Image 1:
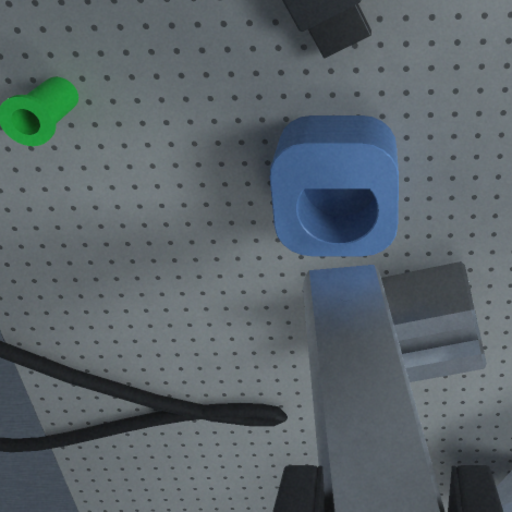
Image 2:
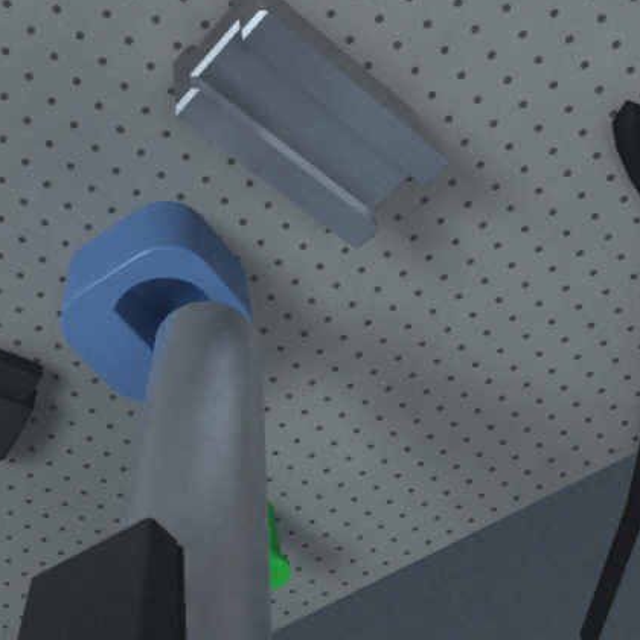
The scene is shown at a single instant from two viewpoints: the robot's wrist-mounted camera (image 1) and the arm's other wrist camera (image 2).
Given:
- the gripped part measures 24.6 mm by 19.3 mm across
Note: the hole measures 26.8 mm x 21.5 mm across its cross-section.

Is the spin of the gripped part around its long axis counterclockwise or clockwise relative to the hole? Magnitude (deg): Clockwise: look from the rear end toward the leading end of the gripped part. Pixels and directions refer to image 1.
0 degrees

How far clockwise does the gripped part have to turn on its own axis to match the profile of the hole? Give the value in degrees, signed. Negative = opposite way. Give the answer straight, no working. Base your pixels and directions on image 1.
0

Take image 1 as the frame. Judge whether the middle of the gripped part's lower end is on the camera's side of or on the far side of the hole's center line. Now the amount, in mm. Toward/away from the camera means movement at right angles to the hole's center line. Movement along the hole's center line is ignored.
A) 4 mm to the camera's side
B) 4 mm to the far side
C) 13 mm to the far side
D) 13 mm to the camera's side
C

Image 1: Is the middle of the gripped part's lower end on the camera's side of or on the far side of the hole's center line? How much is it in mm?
Far side, 13 mm

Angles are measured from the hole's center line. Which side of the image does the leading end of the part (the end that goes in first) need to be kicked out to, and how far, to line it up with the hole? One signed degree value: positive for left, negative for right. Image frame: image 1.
-9°

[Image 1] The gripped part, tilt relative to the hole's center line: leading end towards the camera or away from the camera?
Away

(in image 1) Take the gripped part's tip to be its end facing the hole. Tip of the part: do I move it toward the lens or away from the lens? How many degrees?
Toward the lens, 2°

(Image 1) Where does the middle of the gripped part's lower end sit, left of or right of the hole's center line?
Right

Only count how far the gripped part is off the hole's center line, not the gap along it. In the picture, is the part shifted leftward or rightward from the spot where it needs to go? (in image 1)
It's shifted rightward.
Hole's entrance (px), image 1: (337, 210)
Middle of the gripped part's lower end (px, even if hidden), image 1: (342, 284)
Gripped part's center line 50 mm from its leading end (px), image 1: (364, 407)
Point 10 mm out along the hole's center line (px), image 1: (336, 226)
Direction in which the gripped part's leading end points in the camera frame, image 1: [-0.15, -0.48, 0.86]
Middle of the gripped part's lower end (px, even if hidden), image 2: (207, 347)
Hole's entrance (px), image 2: (165, 322)
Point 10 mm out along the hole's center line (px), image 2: (165, 346)
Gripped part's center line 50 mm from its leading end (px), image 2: (197, 498)
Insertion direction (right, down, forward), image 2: [-0.01, -0.48, 0.88]
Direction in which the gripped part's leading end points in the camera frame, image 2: [0.09, -0.38, 0.92]
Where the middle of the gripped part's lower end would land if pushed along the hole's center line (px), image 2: (202, 290)
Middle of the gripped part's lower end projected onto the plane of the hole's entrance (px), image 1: (345, 243)

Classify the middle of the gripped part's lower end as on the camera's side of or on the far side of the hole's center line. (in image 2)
Camera's side
